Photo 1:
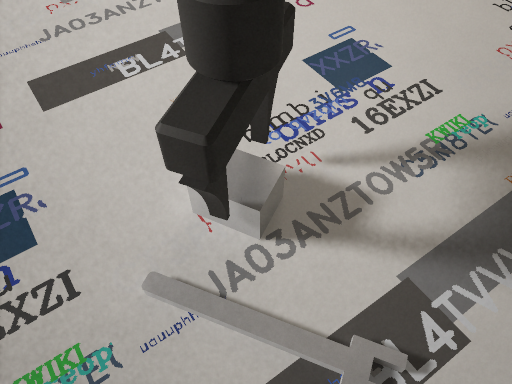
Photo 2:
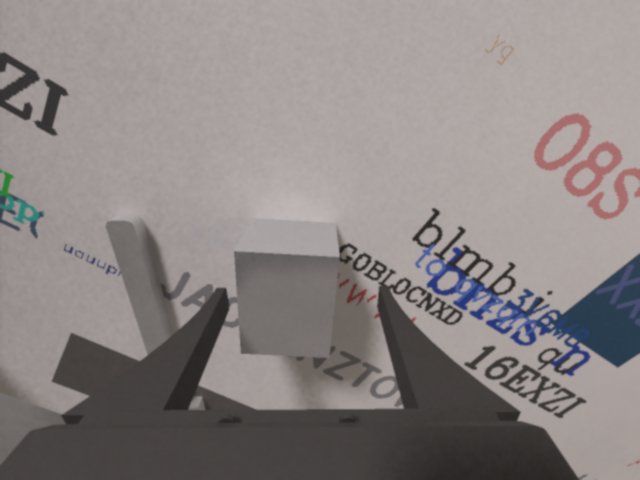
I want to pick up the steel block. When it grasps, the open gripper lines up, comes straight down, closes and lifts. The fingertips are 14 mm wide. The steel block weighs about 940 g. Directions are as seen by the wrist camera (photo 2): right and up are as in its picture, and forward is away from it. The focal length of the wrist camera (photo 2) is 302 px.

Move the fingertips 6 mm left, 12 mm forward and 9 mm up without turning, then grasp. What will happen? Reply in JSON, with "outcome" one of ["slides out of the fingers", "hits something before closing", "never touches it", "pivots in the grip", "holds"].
{"outcome": "holds"}

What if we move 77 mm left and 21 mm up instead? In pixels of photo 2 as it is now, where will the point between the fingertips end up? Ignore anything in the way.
(157, 257)

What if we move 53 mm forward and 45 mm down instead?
(307, 347)

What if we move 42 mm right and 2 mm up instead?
(381, 293)

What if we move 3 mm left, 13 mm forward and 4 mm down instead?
(298, 300)

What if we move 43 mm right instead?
(384, 296)
